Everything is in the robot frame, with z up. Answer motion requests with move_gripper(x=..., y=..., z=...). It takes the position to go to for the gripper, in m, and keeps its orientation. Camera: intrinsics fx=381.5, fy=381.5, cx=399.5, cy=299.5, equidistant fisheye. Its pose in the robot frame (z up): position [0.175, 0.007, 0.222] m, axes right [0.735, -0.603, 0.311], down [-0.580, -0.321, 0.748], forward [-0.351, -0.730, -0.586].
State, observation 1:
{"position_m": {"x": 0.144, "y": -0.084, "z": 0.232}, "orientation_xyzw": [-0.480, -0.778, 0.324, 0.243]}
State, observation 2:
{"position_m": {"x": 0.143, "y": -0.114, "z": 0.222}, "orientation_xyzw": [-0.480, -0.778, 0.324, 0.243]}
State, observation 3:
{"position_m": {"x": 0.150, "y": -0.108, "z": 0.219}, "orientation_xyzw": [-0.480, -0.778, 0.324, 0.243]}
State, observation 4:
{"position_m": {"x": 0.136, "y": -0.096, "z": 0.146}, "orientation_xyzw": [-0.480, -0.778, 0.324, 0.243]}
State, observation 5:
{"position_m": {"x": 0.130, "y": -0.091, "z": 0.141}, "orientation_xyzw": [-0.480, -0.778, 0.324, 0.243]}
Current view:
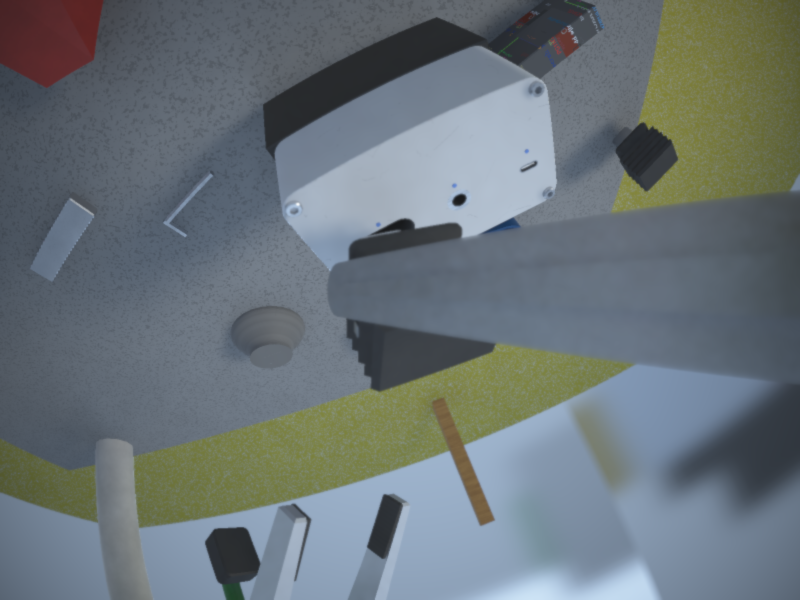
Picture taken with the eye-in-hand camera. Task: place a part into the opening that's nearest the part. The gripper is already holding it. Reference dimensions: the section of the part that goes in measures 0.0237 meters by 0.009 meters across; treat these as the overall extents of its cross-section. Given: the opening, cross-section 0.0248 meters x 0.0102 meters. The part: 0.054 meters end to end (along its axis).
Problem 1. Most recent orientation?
[-0.480, -0.778, 0.324, 0.243]
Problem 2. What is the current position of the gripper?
{"x": 0.130, "y": -0.091, "z": 0.141}
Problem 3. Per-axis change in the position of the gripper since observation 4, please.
{"x": -0.006, "y": 0.005, "z": -0.005}
